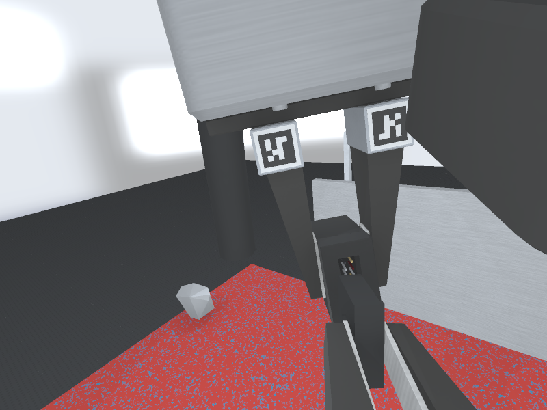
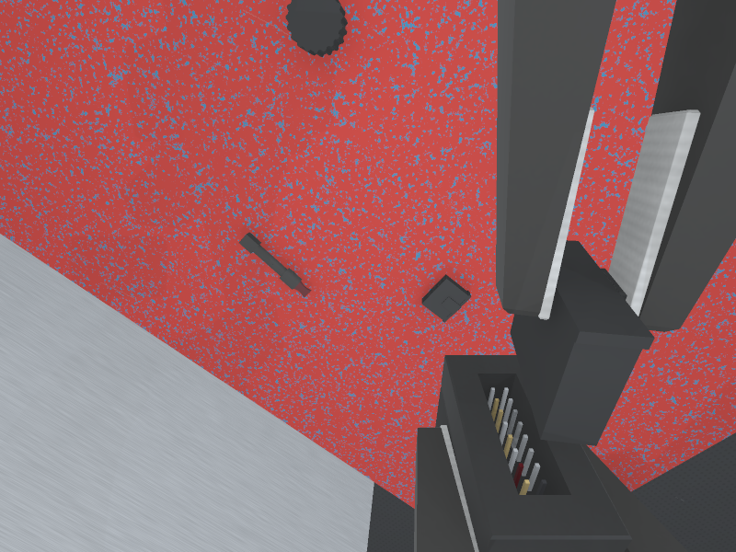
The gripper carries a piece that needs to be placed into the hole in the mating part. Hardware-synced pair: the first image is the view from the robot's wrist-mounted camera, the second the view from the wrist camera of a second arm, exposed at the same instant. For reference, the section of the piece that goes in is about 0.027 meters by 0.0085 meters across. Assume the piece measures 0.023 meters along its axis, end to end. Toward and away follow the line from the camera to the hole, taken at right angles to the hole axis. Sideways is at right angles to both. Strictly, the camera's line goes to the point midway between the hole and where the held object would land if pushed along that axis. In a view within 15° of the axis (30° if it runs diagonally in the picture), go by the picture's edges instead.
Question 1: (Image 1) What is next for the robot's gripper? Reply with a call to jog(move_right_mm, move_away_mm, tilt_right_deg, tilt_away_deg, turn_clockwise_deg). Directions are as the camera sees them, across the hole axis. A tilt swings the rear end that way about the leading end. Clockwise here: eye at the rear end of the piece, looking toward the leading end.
jog(5.0, -1.1, 0, 0, -8)
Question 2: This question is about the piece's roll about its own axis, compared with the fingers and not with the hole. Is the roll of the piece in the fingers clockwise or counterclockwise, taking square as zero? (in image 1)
Counterclockwise
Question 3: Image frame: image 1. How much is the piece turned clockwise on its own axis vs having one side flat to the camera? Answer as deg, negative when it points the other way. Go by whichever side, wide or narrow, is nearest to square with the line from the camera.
23
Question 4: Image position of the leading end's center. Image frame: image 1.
(349, 306)
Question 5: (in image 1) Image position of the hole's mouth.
(353, 287)
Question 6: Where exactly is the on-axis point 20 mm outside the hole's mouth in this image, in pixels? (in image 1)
(369, 314)
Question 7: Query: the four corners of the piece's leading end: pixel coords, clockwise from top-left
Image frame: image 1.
(338, 274), (360, 273), (360, 337), (339, 338)
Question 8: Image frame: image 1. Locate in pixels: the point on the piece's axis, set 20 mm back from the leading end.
(366, 341)
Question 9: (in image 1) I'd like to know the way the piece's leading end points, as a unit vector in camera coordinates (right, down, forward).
[0.00, -0.16, 0.99]
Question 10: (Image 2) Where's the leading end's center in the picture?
(545, 380)
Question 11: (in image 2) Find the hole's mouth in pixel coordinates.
(517, 424)
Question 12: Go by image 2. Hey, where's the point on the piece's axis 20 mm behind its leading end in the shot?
(573, 293)
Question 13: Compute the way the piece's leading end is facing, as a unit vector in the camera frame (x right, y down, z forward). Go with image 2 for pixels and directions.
[0.00, 0.87, 0.50]
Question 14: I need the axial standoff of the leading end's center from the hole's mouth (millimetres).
9.4 mm
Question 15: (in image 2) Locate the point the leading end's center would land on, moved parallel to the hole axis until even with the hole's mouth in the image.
(534, 413)
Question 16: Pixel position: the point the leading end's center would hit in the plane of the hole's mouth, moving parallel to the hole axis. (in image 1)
(343, 294)
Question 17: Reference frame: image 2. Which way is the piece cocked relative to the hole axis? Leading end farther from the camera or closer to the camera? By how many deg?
0 degrees
